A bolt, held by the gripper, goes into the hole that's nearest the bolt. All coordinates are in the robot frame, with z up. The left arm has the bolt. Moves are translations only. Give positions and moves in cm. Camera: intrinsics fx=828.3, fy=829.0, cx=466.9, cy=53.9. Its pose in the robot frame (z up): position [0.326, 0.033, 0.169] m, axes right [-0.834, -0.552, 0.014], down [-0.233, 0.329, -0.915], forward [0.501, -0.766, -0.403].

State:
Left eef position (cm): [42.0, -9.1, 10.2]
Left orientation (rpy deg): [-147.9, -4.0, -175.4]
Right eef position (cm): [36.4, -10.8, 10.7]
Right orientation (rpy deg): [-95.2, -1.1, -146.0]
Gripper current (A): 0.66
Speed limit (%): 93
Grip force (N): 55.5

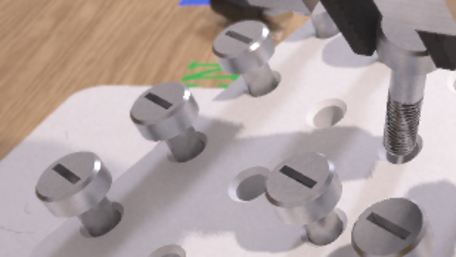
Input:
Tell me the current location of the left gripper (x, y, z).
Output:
[42.0, -9.1, 10.2]
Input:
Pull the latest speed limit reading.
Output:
93%
